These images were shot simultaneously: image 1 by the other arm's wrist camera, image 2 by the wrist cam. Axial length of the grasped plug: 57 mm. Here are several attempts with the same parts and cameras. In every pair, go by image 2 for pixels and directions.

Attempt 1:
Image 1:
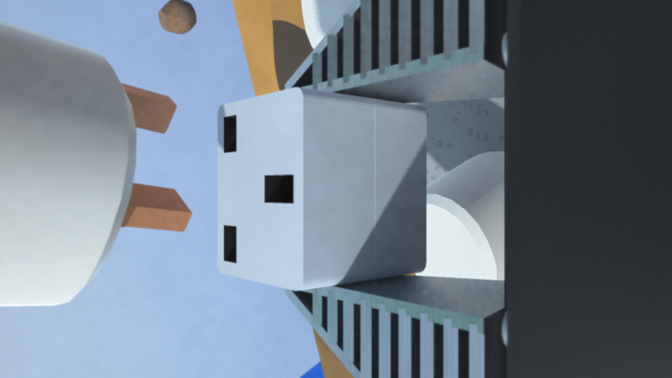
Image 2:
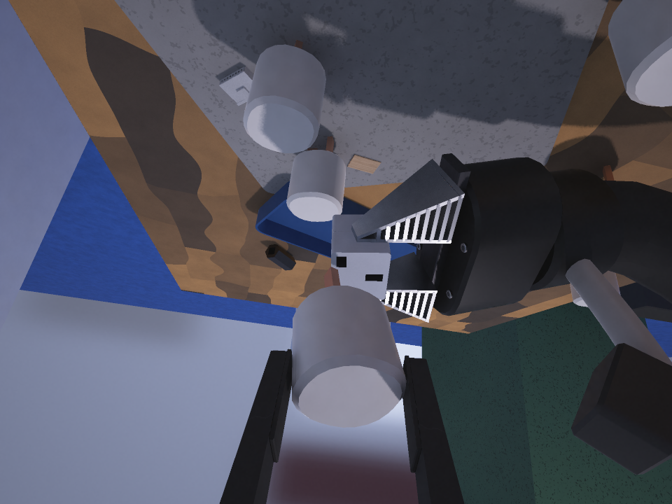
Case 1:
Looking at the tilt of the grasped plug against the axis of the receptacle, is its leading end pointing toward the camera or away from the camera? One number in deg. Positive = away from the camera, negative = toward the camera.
+7.5
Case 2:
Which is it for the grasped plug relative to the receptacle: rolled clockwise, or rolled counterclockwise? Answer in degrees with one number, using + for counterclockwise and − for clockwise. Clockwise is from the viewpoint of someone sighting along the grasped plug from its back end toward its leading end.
-31.3
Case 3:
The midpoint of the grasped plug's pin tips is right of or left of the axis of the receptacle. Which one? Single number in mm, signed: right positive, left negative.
-12.0

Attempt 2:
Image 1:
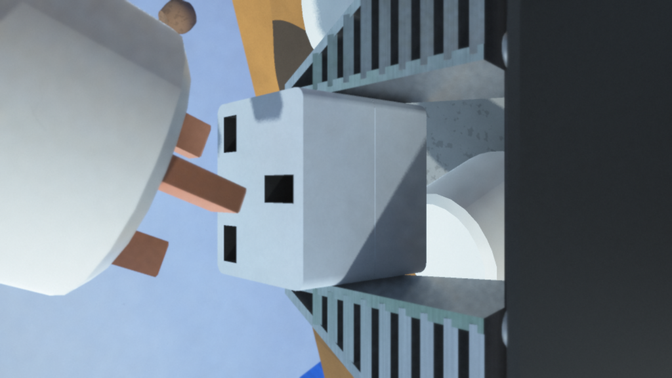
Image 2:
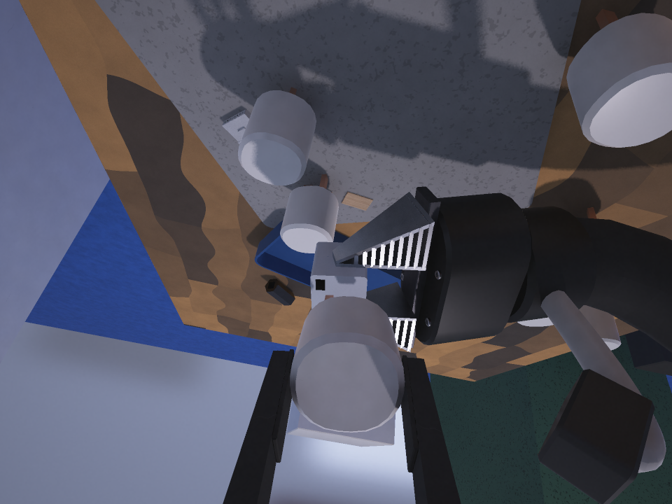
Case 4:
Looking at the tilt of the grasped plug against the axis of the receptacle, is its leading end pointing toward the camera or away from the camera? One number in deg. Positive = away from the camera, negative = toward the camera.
+21.5
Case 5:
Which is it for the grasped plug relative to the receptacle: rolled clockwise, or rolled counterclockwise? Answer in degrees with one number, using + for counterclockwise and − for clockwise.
0.0
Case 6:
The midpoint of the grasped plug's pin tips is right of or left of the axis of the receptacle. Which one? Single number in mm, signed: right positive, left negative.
+5.4
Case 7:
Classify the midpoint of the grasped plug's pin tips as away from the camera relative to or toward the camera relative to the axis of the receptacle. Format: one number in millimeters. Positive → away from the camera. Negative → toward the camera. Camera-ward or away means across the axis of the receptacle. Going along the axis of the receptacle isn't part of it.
+1.8
